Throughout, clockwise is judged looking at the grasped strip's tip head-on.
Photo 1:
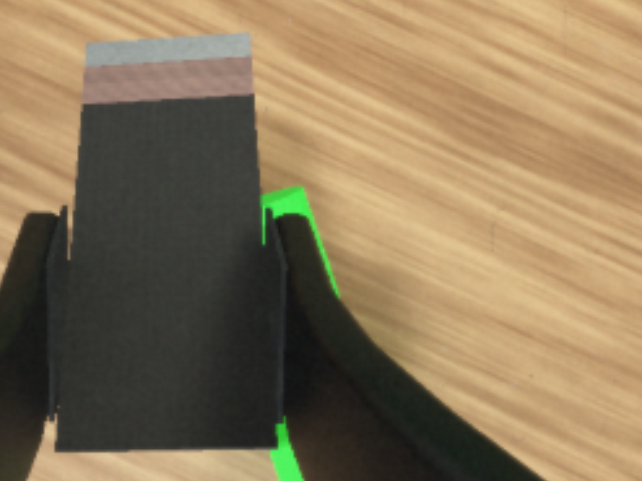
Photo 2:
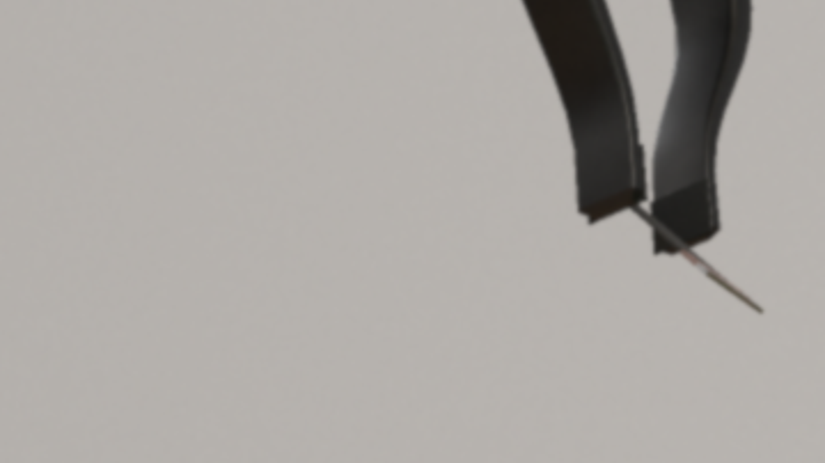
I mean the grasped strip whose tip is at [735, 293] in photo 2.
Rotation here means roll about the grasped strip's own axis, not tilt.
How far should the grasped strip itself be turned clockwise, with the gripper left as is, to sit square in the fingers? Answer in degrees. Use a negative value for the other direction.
-7
